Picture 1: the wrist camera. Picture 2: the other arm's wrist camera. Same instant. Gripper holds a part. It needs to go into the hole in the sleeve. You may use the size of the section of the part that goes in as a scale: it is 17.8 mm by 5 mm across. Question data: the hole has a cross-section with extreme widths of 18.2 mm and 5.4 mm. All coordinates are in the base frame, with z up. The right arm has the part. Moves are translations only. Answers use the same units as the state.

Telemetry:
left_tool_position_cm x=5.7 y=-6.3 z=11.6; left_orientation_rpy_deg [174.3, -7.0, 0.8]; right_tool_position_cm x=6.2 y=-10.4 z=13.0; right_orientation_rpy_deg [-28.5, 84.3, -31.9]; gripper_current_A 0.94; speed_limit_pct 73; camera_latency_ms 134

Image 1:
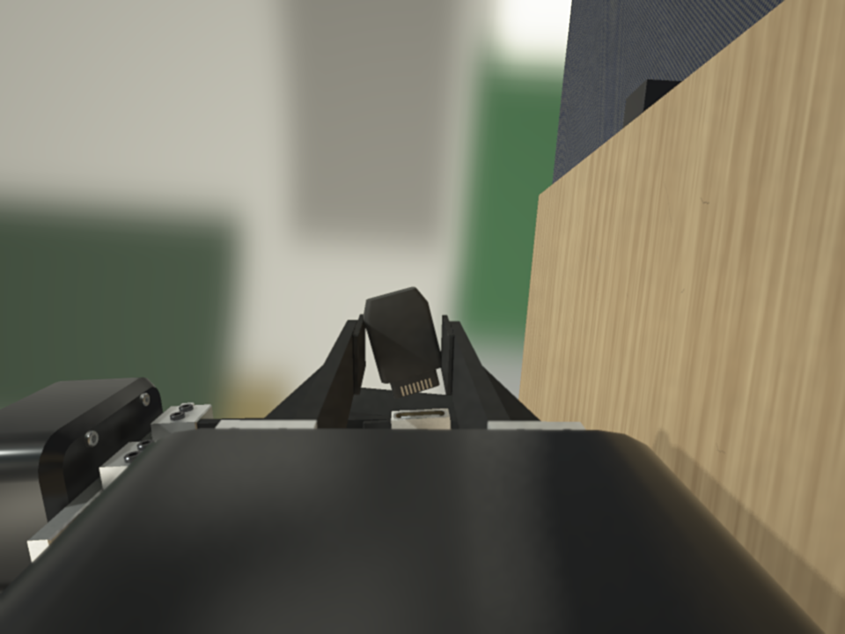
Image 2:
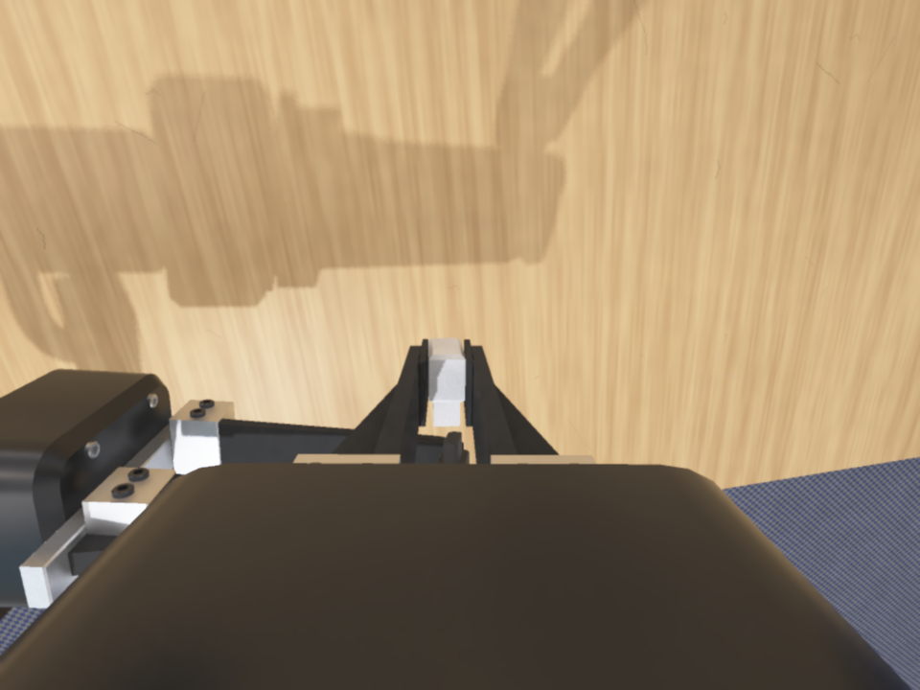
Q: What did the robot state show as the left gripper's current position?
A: x=5.7 y=-6.3 z=11.6
